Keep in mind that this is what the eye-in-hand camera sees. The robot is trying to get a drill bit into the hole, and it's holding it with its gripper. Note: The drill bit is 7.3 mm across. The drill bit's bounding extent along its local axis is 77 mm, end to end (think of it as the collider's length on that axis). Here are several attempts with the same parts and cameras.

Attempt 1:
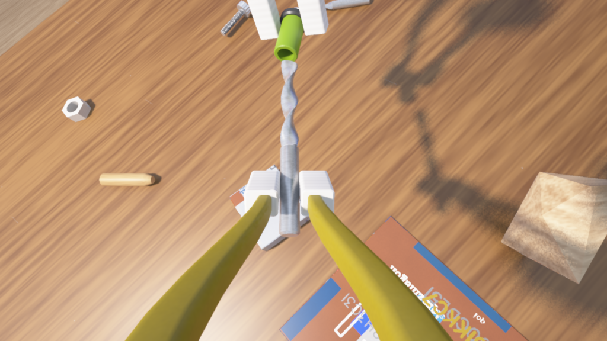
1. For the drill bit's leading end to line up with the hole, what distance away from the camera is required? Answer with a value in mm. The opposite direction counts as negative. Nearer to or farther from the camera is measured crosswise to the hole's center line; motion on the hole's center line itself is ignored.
7
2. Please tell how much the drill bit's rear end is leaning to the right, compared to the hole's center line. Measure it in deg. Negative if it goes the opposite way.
11
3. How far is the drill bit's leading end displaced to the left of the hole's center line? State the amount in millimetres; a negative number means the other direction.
-3
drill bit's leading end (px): (289, 63)
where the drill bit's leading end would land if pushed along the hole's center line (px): (293, 46)
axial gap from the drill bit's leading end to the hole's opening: 10 mm

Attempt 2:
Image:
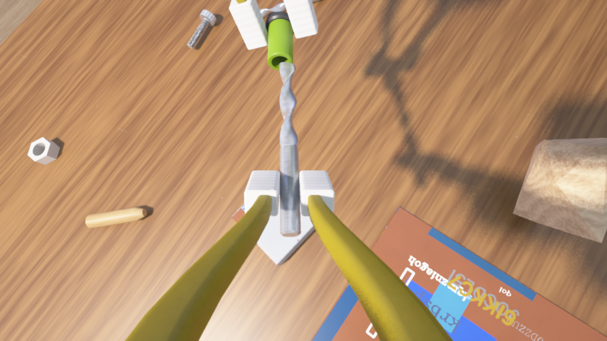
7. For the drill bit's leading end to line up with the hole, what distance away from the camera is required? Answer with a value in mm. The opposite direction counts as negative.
-1
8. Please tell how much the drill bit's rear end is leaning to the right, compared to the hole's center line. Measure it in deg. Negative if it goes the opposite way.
1
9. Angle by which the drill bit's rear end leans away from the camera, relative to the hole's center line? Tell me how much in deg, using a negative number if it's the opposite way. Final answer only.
-1
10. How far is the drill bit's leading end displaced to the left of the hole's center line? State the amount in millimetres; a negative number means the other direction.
-3
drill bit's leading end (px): (287, 65)
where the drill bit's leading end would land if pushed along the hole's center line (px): (287, 63)
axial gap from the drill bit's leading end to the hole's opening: 1 mm

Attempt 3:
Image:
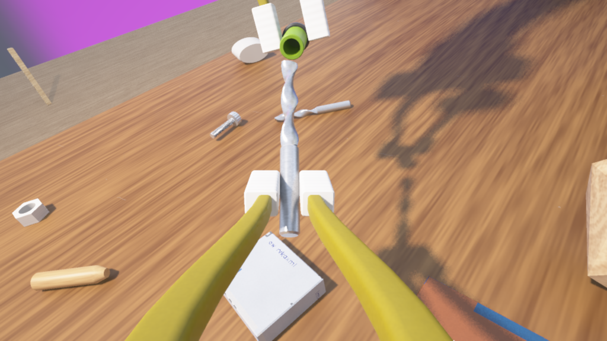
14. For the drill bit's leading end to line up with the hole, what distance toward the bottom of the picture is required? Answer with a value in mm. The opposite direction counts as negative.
-5
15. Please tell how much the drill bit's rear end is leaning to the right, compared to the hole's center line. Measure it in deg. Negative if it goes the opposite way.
5
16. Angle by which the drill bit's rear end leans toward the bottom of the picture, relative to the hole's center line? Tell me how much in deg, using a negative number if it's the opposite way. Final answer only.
33
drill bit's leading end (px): (289, 63)
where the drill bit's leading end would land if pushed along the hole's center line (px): (291, 58)
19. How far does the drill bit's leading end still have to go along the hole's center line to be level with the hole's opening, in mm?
Can't tell exactly when looking along the axis: roughly 0 to 13 mm. A side view would help.

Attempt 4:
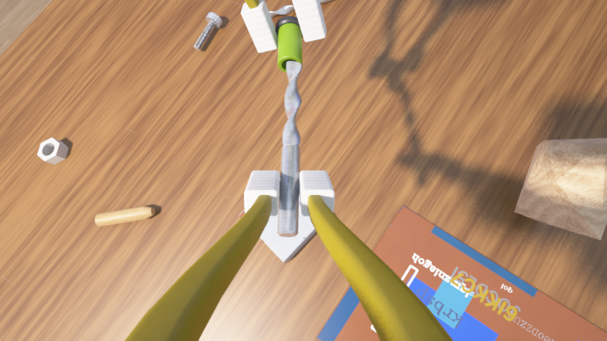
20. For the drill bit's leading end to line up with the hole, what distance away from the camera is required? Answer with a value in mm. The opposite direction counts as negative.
4
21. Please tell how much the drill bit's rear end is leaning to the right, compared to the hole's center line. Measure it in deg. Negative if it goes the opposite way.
-2
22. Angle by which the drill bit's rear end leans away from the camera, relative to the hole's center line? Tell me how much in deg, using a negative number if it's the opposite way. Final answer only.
0
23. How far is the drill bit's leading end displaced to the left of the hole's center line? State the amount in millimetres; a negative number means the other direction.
-2
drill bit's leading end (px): (294, 64)
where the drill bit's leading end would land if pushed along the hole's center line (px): (294, 58)
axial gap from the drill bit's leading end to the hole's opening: 3 mm

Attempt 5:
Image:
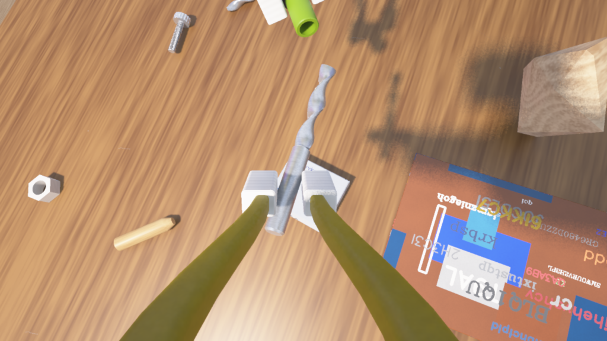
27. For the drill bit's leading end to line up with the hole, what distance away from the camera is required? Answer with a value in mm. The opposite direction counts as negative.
-1
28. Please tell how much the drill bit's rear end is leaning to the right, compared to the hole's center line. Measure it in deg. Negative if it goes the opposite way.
-30
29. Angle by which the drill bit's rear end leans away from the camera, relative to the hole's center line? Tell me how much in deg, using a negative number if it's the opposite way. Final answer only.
-12
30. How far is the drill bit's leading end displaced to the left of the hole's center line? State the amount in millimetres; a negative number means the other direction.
-2
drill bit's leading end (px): (328, 68)
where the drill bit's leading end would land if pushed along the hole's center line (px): (312, 27)
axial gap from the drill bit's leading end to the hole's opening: 25 mm

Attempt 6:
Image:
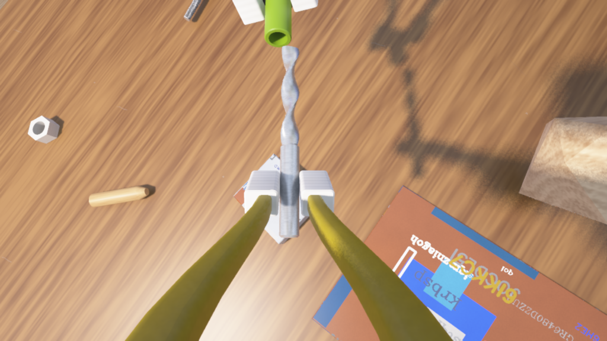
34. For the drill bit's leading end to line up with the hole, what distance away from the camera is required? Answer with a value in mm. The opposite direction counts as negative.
0
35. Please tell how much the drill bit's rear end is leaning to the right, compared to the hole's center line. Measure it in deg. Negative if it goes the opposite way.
0
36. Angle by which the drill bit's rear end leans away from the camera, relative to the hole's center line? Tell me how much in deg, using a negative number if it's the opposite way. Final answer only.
5
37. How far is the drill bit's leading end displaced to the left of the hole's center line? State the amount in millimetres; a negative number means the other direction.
-5
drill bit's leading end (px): (290, 48)
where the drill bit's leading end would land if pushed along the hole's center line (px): (290, 38)
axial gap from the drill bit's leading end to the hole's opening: 5 mm

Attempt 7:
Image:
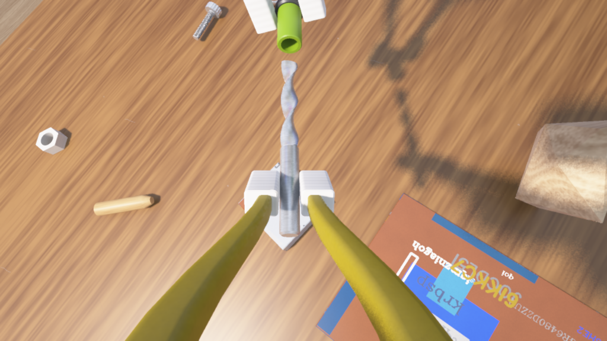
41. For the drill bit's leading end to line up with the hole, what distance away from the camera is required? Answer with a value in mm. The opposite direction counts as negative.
0
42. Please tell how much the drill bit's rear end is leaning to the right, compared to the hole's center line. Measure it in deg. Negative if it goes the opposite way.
0
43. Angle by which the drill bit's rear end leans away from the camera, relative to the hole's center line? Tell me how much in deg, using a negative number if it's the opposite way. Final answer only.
0
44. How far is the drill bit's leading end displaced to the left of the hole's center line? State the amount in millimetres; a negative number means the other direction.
0
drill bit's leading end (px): (289, 63)
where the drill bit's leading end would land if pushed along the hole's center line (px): (289, 45)
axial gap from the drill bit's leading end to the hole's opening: 11 mm

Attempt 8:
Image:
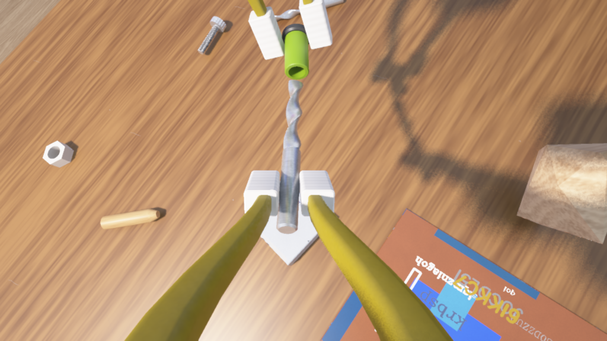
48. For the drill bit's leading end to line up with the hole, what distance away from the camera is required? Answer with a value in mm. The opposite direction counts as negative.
-4
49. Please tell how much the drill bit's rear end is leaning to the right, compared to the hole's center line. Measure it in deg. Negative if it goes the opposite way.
-3
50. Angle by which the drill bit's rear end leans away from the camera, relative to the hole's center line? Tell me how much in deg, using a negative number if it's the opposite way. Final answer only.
-12
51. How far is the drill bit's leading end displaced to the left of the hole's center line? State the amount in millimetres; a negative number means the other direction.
0
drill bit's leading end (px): (296, 83)
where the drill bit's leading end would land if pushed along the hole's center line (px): (296, 78)
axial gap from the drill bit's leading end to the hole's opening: 3 mm
